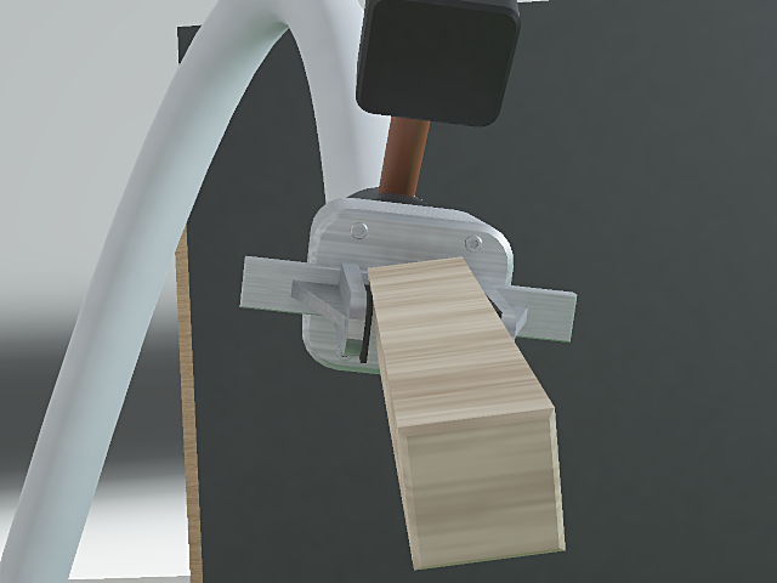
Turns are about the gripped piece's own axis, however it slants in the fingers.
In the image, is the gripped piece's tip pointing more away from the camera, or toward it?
toward
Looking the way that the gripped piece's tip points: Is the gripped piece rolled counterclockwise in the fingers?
no
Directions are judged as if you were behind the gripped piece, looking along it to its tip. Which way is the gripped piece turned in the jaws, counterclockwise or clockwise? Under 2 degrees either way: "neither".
clockwise
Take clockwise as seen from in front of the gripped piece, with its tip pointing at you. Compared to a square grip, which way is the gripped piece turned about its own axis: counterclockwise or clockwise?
counterclockwise
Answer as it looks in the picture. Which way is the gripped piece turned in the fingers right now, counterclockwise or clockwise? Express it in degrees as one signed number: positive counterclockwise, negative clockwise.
14
